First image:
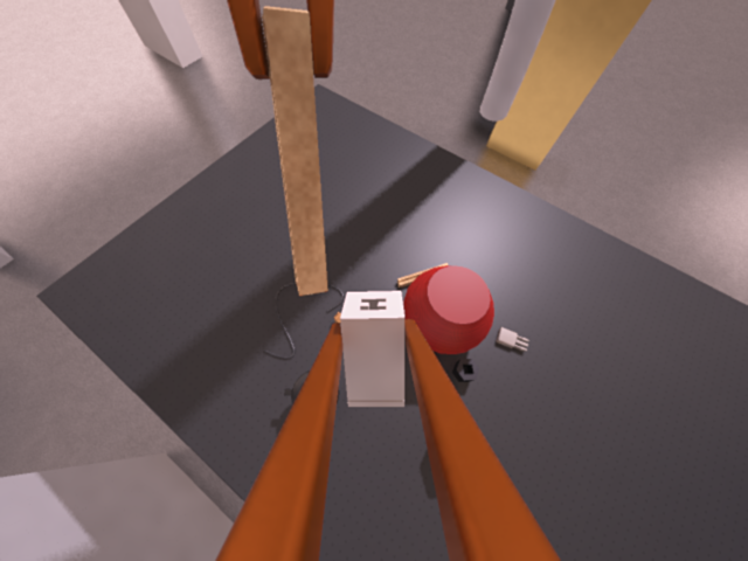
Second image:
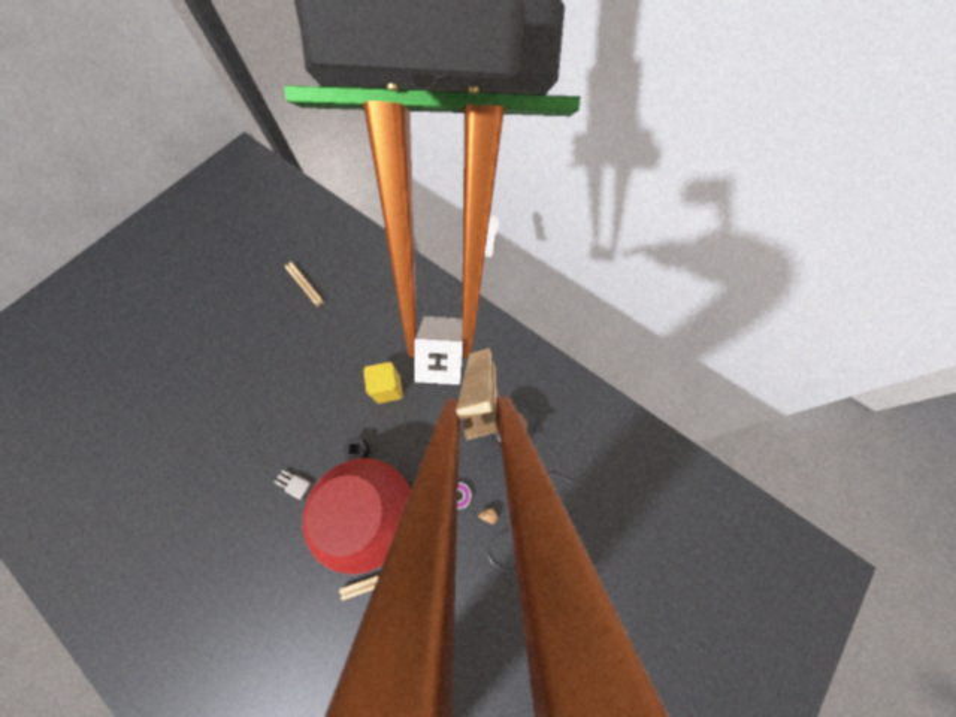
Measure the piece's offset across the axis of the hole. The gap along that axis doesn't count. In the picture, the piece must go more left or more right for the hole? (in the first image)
More right
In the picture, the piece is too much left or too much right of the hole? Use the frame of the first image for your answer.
Too much left
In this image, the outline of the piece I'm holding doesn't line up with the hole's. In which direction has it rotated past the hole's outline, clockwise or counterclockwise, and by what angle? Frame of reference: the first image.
Counterclockwise, 21°.
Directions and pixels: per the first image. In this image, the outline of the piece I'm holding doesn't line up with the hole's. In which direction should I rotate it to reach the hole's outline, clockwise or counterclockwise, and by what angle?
Clockwise, 21°.
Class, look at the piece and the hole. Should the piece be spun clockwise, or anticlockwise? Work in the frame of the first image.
clockwise
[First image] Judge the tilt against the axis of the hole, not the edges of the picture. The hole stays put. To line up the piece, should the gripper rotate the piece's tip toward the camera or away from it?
Rotate the tip 9° toward the camera.
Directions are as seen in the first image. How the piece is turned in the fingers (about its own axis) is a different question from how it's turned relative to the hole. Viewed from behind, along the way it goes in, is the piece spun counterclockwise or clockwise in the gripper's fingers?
counterclockwise
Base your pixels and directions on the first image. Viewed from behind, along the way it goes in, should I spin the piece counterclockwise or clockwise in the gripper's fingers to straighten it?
clockwise
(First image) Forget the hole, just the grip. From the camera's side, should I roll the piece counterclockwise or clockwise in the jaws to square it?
clockwise
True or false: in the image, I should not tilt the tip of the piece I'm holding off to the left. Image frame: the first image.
True
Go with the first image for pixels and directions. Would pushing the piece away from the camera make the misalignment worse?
No
